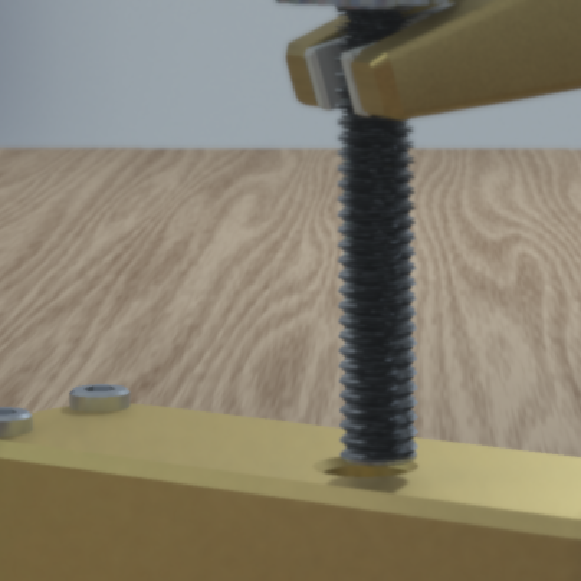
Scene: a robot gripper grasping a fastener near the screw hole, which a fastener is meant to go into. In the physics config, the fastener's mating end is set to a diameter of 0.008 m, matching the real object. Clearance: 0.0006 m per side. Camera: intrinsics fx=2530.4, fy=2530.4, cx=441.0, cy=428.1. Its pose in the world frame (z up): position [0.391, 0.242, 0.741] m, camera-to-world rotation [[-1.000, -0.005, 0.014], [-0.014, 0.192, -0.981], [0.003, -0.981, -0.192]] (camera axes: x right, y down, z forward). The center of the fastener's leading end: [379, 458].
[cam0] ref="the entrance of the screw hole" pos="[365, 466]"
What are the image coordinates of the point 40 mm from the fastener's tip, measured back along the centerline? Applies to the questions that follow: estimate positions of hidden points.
[374, 57]
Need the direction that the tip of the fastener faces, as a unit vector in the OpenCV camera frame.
[0.01, 0.98, 0.21]
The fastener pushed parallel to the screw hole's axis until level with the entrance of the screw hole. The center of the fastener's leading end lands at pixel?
[379, 476]
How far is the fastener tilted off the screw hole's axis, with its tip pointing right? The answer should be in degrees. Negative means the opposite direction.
1
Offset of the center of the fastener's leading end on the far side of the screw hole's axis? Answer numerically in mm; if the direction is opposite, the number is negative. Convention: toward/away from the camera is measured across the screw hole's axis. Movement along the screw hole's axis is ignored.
-4.9
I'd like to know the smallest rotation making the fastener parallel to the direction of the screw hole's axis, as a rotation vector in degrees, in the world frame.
[1, 0, 0]
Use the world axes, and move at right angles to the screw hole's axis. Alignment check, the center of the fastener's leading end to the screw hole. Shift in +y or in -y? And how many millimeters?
-y, 4.9 mm
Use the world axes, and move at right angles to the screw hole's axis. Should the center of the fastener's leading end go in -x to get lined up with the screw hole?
No
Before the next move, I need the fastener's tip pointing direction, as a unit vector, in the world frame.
[-0.01, -0.01, -1.00]
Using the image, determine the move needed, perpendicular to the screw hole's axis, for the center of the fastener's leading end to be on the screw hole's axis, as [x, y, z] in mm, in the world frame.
[1.6, -4.9, 0.0]
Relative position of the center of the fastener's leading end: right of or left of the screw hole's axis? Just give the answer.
Right
